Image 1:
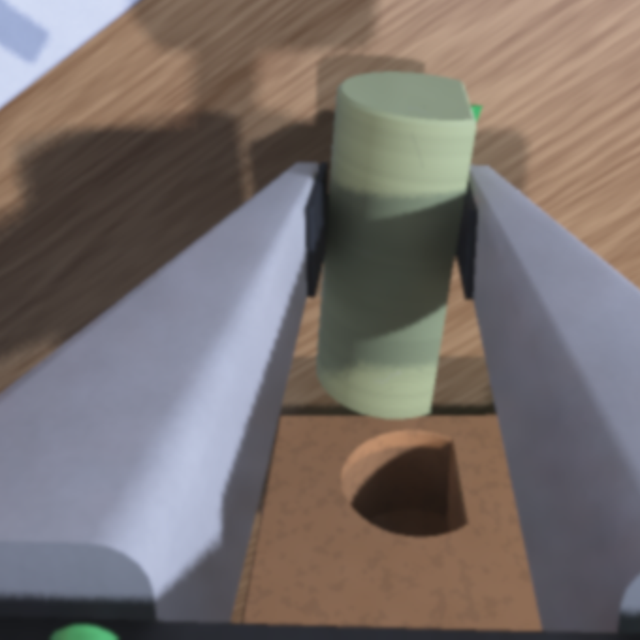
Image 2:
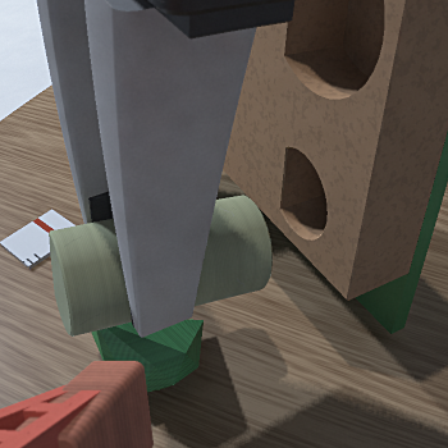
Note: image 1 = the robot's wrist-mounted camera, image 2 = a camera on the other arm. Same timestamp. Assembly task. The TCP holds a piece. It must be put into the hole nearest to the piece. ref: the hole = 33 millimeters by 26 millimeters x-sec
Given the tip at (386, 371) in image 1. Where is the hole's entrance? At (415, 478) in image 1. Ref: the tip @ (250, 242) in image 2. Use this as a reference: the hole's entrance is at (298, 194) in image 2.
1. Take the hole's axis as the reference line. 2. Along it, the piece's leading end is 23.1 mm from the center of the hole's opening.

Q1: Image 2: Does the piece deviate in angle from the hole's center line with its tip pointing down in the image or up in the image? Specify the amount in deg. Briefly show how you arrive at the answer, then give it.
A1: Tip at (250, 242)
50 mm back along its center line: (105, 273)
If it were straight, that would be at (111, 294)
The difference has a component of 21.3 px up in the image
At about 3.28 px/mm, that's 21.3 / 3.28 = 6.5 mm
Its rear end leans asin(6.5 / 50) = 7° that way, so its tip points down in the image
So: Down, 7°
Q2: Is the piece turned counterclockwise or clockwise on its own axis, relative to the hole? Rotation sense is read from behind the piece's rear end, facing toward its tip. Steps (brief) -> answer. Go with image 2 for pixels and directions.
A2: Across its tip, its midline runs from (244, 275) to (257, 206)
Matched to the hole, that would run from (245, 276) to (256, 205)
So it's rolled about 2° clockwise
So: Clockwise
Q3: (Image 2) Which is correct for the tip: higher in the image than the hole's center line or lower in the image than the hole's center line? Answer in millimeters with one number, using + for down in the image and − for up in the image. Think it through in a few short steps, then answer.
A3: Tip at (250, 242), hole at (298, 194)
Gap along the axis ≈ 23.1 mm
Pushed straight in, it lands at (306, 222)
Its miss has a component of 29.4 px down in the image
Scale that way ≈ 2.85 px/mm
Offset = 29.4 / 2.85 = 10.3 mm
So: 10.3
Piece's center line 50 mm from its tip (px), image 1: (412, 168)
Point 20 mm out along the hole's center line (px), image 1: (418, 403)
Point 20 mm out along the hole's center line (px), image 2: (249, 210)
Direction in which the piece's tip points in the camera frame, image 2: [0.83, -0.20, 0.52]
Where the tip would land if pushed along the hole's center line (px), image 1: (385, 454)
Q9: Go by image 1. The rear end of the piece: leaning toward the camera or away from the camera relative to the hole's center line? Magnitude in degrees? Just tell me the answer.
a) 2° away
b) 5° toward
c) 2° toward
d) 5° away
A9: b
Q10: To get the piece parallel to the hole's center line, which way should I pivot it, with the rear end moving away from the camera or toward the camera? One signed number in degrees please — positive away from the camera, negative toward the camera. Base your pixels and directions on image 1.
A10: 5
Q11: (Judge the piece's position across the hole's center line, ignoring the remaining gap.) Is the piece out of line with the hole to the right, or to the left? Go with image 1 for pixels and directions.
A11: left
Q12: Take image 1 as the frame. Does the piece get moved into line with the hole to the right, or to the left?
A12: right
